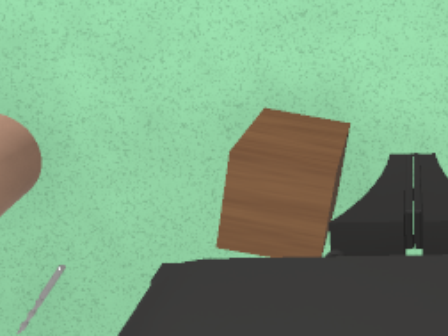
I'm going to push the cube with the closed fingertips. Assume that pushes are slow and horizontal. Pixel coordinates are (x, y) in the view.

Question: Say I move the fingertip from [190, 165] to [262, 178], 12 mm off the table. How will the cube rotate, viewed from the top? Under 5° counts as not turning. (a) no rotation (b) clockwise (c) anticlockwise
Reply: c
